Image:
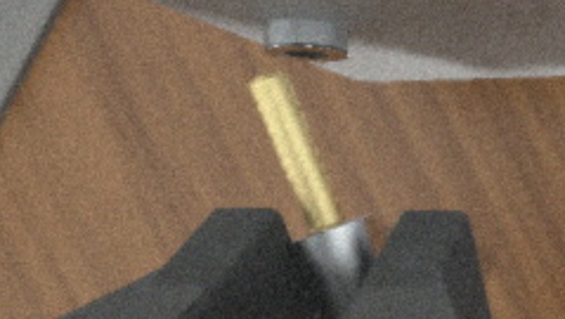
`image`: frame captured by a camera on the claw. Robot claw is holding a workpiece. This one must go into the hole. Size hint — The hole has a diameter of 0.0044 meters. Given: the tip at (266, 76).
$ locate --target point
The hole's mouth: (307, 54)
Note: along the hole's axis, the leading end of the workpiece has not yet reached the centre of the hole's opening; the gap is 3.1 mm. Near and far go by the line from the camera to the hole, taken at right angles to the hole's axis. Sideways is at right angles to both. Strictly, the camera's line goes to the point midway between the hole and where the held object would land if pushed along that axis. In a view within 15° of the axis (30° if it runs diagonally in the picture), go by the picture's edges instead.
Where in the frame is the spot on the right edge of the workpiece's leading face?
(280, 72)
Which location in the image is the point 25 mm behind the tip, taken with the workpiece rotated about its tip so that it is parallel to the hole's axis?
(270, 303)
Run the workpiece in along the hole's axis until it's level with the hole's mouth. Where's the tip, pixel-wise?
(265, 48)
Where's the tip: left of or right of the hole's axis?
left
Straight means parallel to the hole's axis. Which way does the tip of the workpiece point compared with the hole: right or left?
Left
